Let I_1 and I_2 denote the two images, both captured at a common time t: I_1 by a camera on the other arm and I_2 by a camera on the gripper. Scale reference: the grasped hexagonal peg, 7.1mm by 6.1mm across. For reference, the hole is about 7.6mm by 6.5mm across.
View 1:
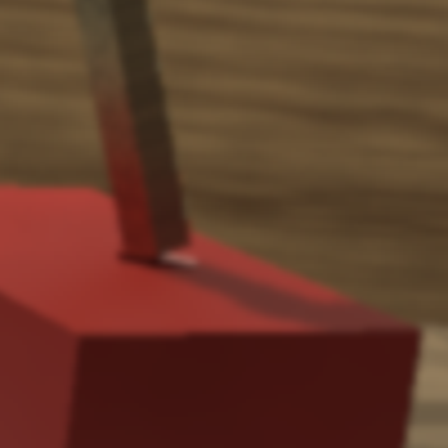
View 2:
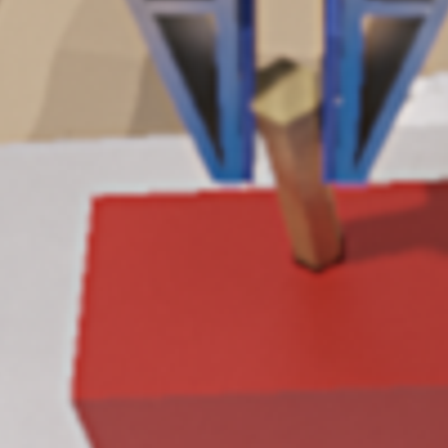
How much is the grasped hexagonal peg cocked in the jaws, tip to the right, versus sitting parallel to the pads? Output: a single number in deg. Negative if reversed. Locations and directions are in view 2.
4
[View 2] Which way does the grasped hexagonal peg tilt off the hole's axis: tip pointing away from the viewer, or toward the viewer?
Away
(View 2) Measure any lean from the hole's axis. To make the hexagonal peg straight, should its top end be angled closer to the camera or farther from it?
It should be angled farther from the camera.
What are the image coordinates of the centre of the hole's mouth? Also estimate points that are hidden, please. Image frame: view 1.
[157, 260]
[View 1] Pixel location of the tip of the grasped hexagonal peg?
[157, 243]
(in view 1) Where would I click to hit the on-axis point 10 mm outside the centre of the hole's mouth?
[171, 150]
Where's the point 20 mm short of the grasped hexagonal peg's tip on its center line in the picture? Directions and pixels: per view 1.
[117, 30]
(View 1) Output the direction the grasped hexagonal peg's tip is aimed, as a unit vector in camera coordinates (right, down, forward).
[0.16, 0.90, 0.42]
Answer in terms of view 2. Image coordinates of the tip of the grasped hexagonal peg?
[317, 244]
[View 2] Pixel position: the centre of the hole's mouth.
[318, 249]
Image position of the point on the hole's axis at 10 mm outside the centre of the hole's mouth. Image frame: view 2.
[313, 208]
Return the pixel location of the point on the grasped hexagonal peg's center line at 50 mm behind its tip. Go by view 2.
[292, 132]
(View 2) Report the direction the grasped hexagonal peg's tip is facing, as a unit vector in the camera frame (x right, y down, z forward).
[0.06, 0.31, 0.95]
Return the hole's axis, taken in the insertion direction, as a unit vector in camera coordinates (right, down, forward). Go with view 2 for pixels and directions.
[0.07, 0.62, 0.78]
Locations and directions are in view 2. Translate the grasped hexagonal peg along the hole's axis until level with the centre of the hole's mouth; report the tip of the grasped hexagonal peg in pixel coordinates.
[318, 250]
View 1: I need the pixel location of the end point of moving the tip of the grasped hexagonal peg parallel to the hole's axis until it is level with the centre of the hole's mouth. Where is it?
[155, 260]
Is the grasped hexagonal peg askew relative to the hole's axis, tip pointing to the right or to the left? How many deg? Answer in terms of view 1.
Right, 17°
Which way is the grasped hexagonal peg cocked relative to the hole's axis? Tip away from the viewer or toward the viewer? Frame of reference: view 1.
Away
